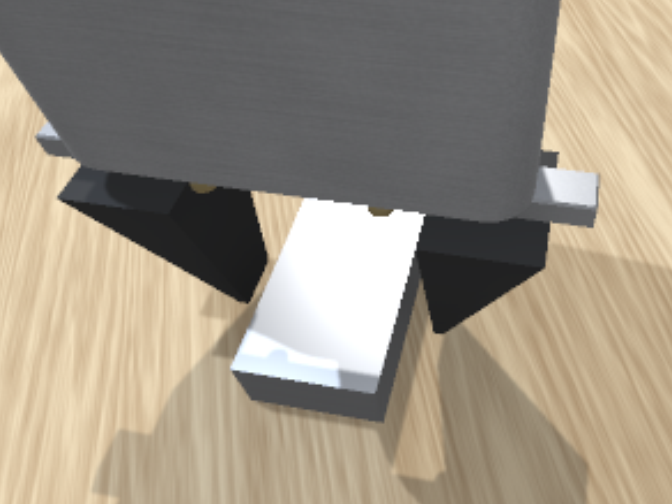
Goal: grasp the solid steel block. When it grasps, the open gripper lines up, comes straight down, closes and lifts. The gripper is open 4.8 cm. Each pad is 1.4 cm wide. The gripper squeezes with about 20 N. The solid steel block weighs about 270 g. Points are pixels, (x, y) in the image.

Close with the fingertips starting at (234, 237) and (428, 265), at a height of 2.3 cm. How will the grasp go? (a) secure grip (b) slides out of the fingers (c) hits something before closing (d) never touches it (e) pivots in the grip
d
